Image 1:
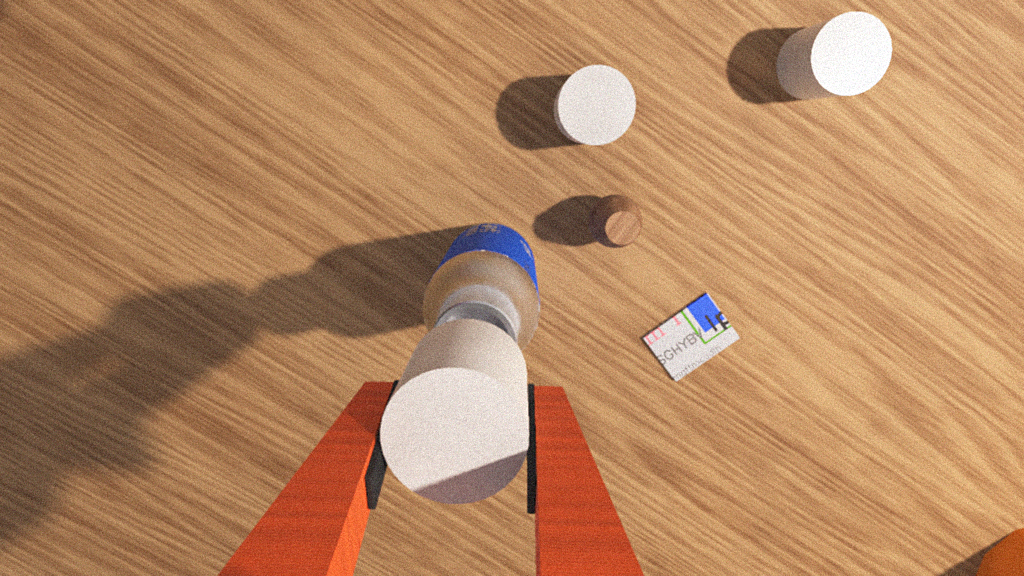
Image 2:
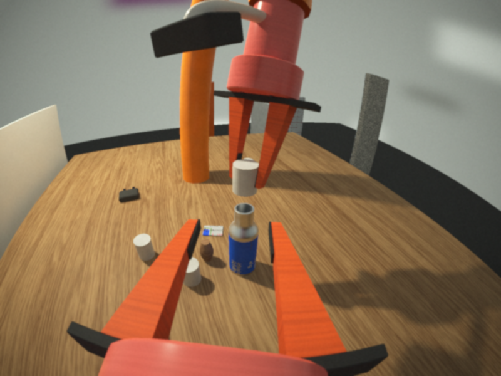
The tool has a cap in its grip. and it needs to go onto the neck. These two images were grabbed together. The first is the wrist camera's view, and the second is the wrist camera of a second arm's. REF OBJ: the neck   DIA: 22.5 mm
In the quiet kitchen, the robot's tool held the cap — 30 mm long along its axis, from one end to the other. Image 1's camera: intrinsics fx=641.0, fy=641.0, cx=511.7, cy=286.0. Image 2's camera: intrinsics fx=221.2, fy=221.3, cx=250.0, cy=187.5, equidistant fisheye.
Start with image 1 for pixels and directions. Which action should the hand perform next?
It's lined up and straight, so push it straight on.
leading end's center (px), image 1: (467,375)
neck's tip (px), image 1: (474,343)
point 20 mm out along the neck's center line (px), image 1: (468,371)
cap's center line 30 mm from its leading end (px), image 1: (454,437)
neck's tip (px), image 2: (244,208)
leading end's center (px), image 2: (244,190)
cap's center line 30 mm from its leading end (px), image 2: (245,164)
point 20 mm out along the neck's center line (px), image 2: (245,192)
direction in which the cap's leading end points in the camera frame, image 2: [-0.05, 0.87, 0.49]
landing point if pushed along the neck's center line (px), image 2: (244,208)
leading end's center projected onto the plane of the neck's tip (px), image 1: (474,342)
